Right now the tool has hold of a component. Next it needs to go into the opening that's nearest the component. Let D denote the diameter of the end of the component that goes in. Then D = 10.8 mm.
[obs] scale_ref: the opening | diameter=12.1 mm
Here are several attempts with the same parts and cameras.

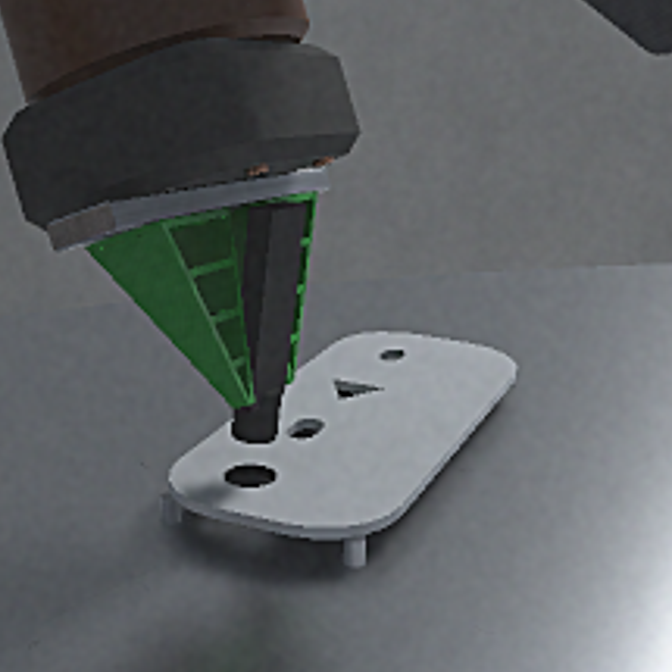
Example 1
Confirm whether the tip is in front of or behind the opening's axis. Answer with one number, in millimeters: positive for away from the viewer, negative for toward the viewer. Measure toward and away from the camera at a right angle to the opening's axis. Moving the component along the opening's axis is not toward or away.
1.9

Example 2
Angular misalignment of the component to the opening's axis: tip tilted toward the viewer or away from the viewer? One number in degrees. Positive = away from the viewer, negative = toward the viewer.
-4

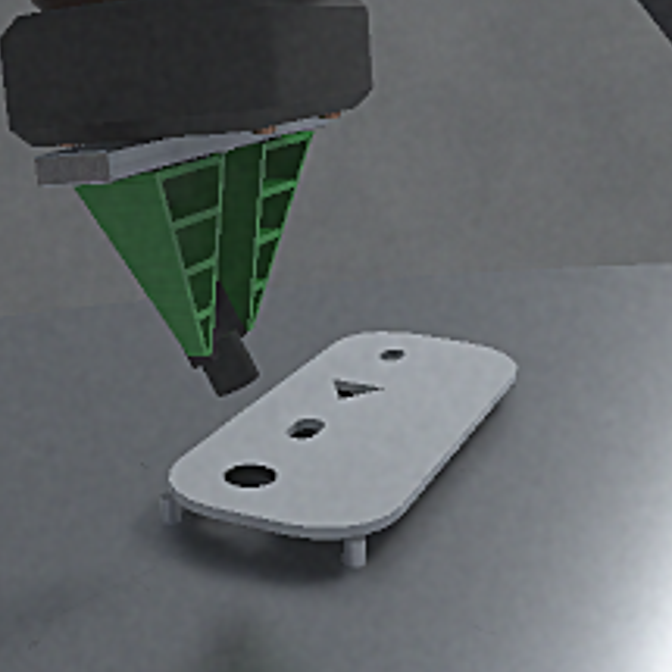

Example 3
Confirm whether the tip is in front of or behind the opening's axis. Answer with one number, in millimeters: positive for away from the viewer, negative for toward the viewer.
-1.9

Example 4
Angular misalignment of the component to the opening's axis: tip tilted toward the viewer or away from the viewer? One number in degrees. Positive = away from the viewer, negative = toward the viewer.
-9

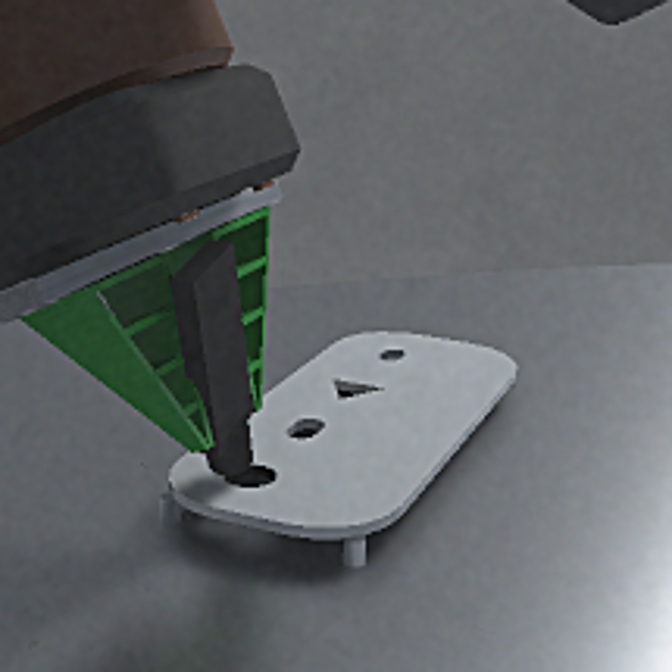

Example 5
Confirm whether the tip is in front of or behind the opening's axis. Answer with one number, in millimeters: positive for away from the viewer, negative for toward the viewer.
0.6

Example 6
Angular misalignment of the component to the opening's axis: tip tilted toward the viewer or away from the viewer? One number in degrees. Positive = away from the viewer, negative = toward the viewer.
14

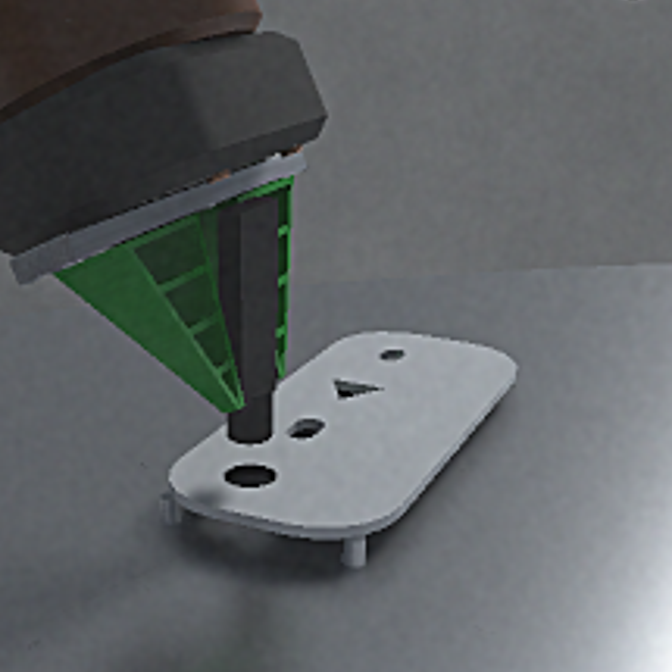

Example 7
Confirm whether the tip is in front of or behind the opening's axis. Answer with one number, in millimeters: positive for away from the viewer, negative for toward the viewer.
0.0

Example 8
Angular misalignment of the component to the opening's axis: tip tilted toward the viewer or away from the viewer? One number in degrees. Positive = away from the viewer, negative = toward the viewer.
0

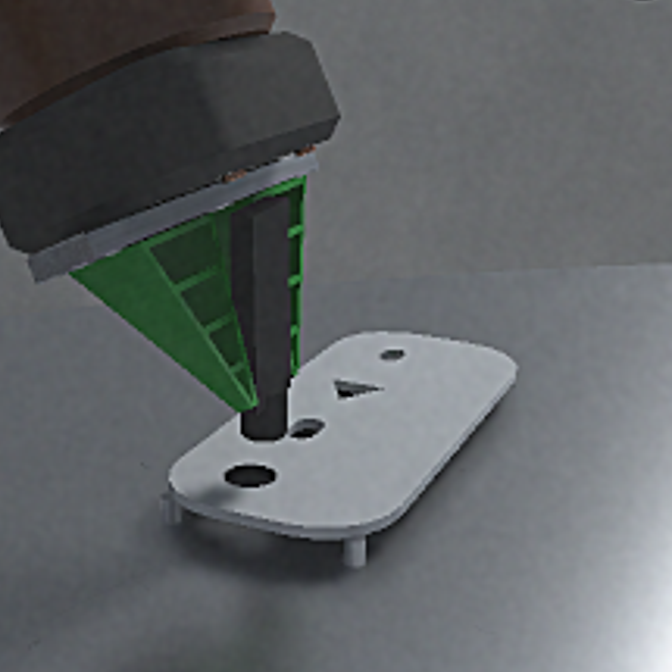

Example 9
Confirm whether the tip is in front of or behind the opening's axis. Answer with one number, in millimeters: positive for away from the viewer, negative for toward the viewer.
2.1

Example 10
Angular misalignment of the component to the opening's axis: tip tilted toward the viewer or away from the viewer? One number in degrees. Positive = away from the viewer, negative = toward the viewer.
2

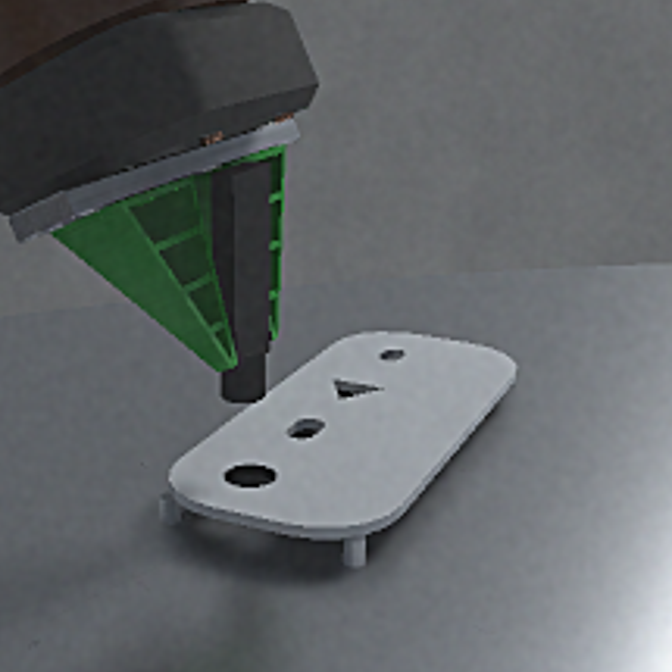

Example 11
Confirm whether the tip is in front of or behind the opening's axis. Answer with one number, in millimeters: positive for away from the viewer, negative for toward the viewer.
9.0

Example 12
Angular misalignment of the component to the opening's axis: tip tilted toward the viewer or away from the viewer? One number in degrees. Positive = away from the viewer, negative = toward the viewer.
0
